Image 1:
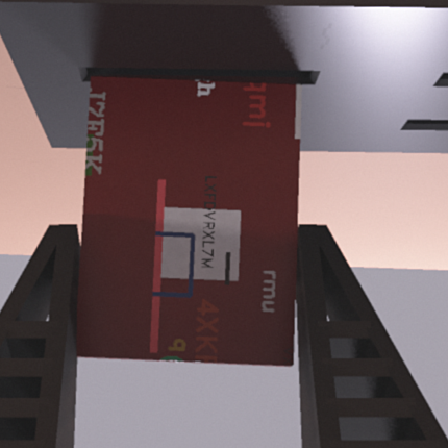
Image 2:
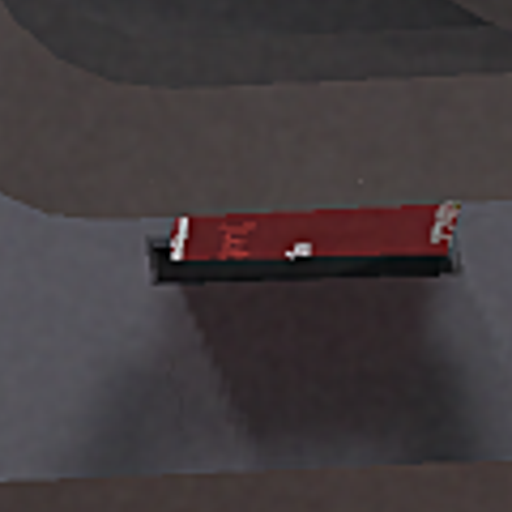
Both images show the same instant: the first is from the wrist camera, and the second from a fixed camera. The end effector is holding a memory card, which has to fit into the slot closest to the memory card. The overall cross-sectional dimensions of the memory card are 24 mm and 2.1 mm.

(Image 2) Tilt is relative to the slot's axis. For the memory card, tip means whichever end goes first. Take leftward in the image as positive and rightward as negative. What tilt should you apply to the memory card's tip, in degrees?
-2°

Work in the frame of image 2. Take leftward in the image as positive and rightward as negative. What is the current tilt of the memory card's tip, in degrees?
2°
